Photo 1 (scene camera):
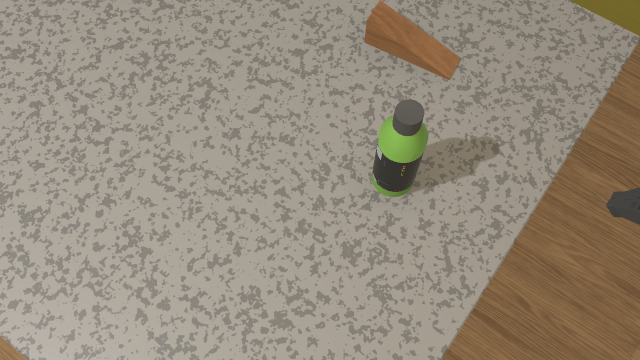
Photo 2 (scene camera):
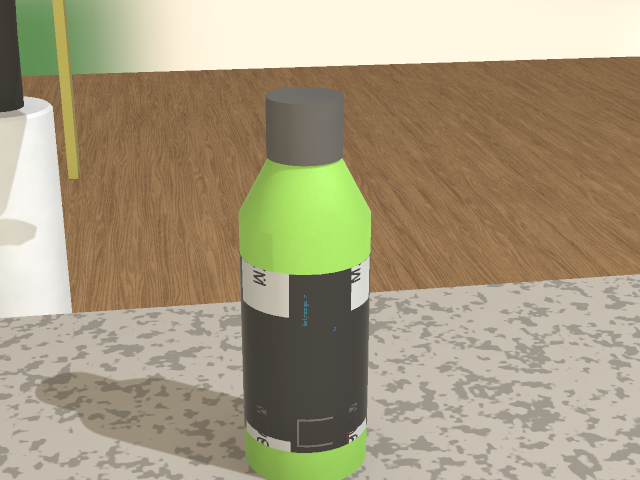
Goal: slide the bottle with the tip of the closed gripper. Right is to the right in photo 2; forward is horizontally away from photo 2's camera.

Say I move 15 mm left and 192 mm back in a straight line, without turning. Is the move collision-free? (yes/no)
yes
